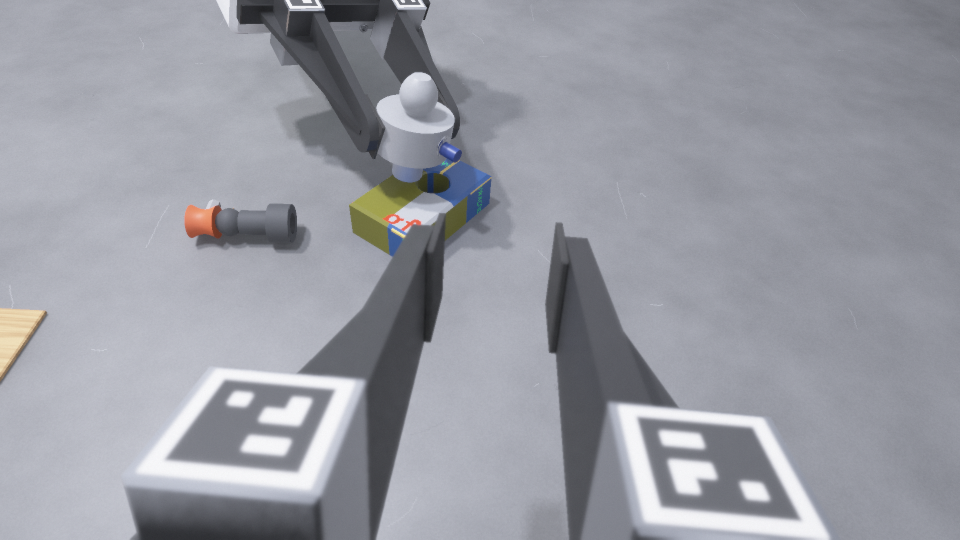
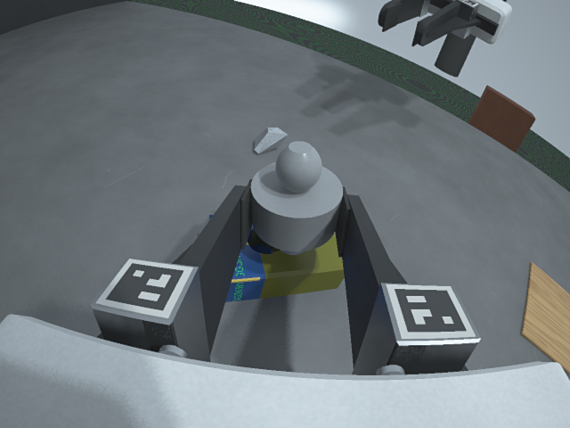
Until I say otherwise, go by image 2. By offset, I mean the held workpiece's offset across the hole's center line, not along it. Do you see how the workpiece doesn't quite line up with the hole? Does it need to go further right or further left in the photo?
It needs to go further left.
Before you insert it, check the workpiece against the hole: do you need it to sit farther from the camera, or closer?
Farther
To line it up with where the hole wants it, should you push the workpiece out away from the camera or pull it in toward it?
Push out
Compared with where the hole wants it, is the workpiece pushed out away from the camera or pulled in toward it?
Pulled in
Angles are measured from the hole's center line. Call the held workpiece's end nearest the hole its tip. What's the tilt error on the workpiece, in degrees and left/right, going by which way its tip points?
10° right
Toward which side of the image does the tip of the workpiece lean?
Right
